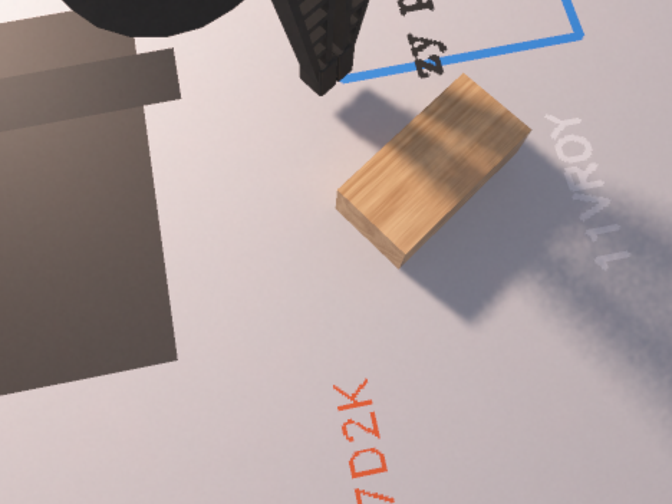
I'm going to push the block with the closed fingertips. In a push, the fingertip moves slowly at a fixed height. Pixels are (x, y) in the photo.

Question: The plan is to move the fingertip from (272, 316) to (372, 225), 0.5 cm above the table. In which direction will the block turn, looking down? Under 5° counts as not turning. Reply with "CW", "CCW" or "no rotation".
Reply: no rotation
